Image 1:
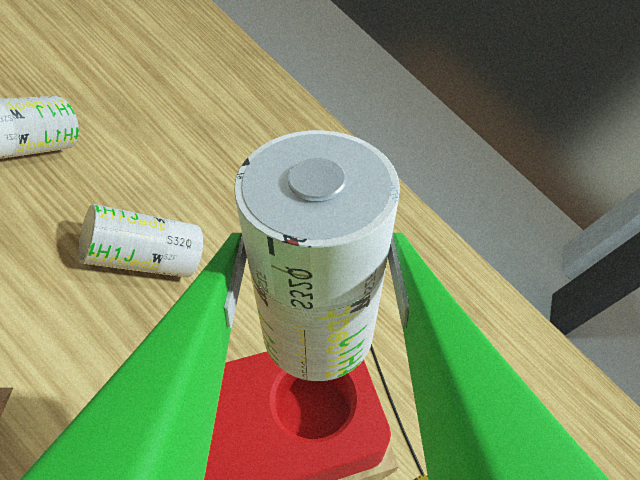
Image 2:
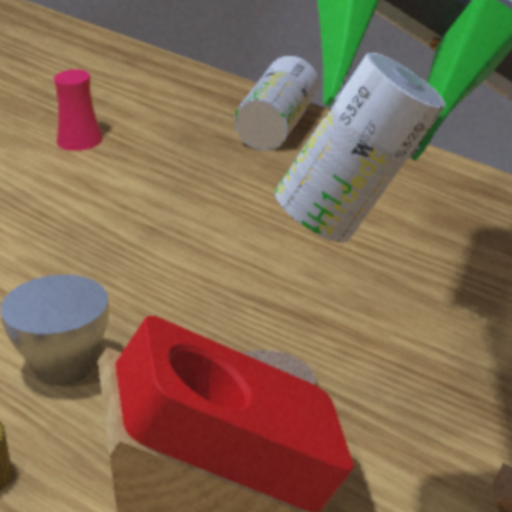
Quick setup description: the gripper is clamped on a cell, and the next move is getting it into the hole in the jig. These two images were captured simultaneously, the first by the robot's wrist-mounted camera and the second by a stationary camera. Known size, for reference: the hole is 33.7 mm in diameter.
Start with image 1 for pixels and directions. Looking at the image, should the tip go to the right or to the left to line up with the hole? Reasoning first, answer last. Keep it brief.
Tip at [317, 328], hole at [313, 397]
Gap along the axis ≈ 74.7 mm
Pushed straight in, it lands at [318, 413]
Its miss has a component of 4.8 px to the right
Scale that way ≈ 2.34 px/mm
Offset = 4.8 / 2.34 = 2.1 mm
Final answer: Left
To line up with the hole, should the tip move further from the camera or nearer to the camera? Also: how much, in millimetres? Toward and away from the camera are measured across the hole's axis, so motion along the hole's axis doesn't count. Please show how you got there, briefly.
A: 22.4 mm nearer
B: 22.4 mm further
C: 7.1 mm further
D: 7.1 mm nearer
Image 1: tip at [317, 328], hole at [313, 397]
Image 2: tip at [312, 215], hole at [210, 376]
Let g be the gap along the axis, d the offset away from image 1's camera, and s the offset to the right in image 1
s ≈ 2.0 mm
In image 1 it looks 19.4 mm out along the axis: 0.35 g + 0.94 d - 0.01 s = 19.4
In image 2 it looks 70.0 mm out along the axis: 0.9 g - 0.43 d - 0.08 s = 70.0
Solving: g = 74.6 mm, d = -7.1 mm
Final answer: C
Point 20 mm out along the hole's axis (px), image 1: [312, 378]
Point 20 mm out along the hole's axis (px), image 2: [237, 337]
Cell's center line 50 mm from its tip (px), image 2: [388, 104]
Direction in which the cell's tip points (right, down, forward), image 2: [-0.51, 0.75, 0.42]
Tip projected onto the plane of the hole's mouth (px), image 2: [207, 365]
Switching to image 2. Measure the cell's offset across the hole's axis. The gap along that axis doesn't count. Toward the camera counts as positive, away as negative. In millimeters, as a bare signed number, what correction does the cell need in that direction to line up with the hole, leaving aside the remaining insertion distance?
6.8
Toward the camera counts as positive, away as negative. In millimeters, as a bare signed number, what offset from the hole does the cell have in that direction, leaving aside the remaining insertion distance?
-6.8
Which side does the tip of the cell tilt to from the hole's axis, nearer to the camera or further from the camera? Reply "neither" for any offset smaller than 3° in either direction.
neither
